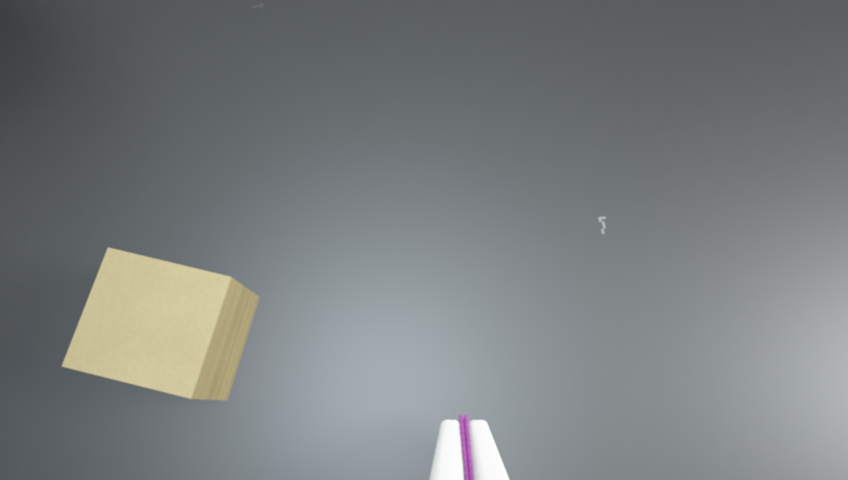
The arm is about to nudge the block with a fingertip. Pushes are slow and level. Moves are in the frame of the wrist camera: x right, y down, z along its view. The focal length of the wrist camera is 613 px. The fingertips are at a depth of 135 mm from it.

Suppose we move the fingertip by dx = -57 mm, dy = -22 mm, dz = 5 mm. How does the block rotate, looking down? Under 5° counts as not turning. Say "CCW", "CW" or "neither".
neither

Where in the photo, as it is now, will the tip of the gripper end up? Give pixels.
(210, 342)

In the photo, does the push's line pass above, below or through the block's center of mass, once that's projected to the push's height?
Through it
